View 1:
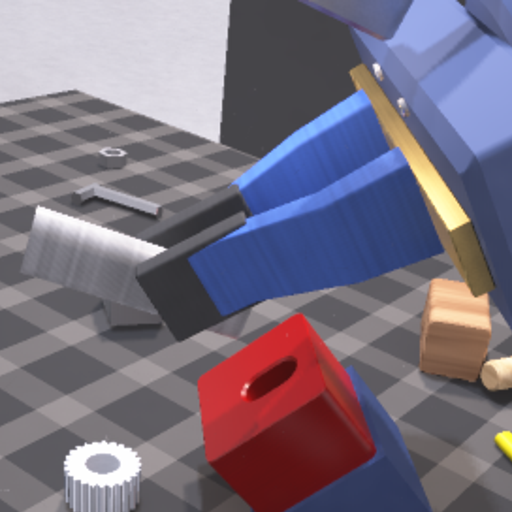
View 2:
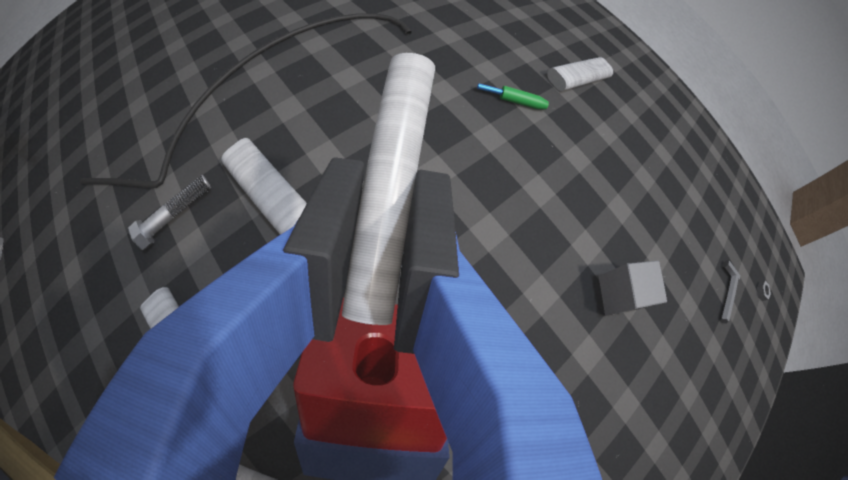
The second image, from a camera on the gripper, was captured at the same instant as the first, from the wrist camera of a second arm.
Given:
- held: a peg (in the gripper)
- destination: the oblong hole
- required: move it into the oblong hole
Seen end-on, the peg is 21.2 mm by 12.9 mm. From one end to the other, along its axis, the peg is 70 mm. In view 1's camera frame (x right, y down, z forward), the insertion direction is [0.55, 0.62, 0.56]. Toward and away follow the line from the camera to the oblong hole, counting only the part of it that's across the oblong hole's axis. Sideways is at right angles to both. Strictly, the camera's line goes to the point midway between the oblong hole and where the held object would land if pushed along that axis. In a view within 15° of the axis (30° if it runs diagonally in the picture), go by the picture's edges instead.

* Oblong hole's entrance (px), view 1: x=269, y=378
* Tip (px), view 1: x=246, y=309
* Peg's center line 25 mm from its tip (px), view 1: x=172, y=285
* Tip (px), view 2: x=367, y=315
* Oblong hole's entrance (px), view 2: x=376, y=357
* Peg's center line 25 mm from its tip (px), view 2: x=382, y=221
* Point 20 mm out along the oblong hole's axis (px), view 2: x=381, y=315
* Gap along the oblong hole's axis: 28.7 mm
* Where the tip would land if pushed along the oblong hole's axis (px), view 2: x=362, y=379
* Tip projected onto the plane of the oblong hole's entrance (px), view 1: x=294, y=369
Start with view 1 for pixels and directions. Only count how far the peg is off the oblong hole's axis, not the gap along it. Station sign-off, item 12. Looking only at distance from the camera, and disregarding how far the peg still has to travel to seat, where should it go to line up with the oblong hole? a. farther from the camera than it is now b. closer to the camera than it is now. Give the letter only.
a
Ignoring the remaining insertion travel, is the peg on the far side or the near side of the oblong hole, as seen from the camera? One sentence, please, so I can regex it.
It is on the near side.
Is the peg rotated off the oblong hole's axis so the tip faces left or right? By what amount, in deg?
Right, 32 degrees
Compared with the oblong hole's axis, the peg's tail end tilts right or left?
Left
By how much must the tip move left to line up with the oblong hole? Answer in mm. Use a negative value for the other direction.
8.7
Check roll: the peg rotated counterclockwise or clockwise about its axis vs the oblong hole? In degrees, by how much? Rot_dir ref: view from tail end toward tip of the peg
Clockwise, 1 degree
